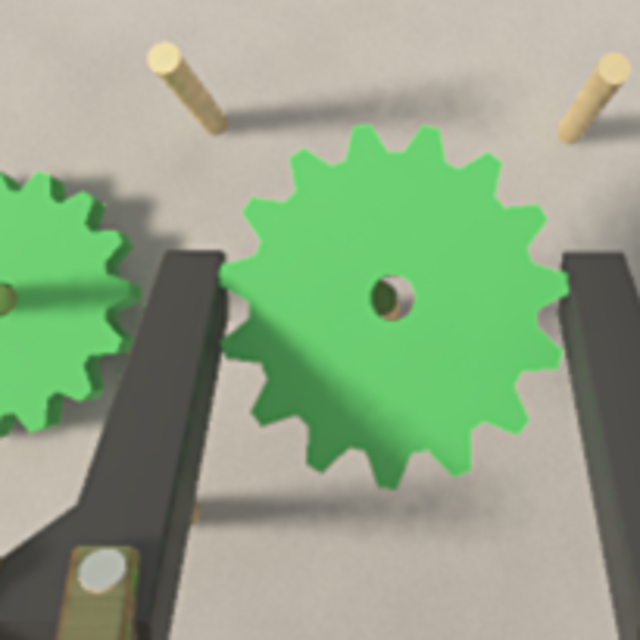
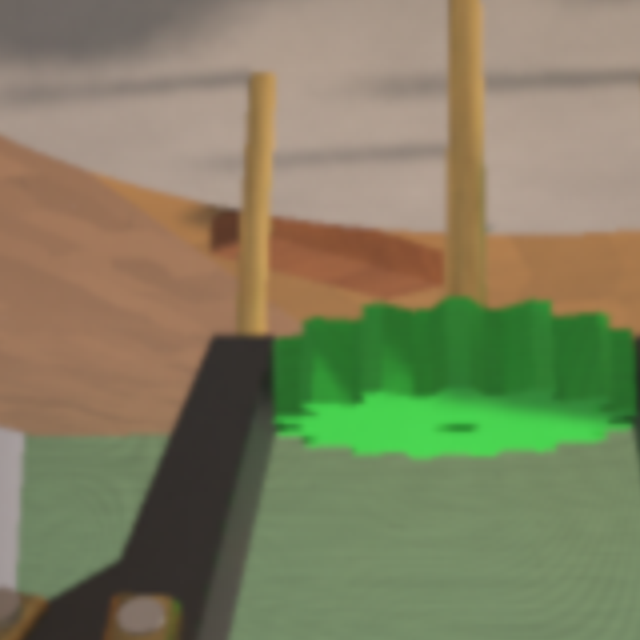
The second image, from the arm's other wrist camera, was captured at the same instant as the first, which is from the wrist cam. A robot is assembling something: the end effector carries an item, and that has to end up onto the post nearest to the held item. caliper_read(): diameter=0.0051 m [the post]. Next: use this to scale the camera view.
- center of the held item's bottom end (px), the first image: (394, 298)
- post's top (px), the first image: (381, 298)
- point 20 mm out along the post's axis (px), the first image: (378, 290)
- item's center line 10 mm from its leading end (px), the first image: (392, 297)
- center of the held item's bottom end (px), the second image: (454, 350)
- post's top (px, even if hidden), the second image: (468, 325)
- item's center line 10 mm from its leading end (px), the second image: (455, 423)
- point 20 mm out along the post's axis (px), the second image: (469, 473)
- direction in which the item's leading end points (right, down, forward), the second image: [-0.01, -0.94, 0.33]
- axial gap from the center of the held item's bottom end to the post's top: 3.4 mm
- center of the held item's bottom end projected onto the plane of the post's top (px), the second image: (454, 325)
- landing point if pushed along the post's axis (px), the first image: (394, 299)
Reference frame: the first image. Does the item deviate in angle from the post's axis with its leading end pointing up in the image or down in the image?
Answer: up
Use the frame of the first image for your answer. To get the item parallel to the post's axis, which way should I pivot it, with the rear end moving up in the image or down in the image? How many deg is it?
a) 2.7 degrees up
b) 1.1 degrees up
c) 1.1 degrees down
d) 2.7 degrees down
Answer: a
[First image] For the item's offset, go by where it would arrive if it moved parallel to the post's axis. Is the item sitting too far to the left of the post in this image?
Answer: No
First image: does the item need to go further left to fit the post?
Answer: yes
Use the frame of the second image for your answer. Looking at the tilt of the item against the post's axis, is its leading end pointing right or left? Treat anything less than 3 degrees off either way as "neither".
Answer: neither
